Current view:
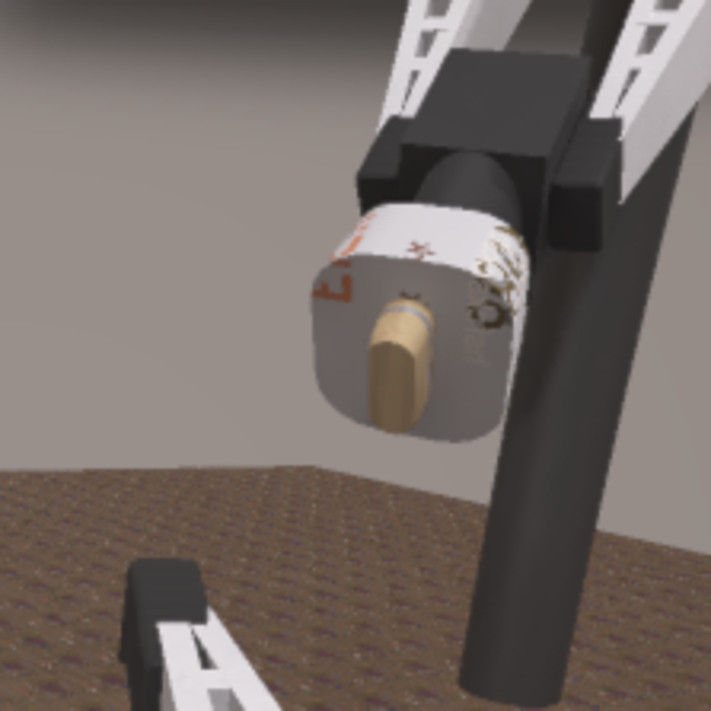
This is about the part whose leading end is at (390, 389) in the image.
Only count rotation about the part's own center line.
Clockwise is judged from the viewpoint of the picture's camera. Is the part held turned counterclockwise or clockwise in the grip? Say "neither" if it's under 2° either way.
clockwise
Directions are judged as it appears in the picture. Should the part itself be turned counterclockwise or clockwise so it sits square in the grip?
counterclockwise
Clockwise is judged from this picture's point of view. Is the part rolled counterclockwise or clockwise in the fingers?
clockwise
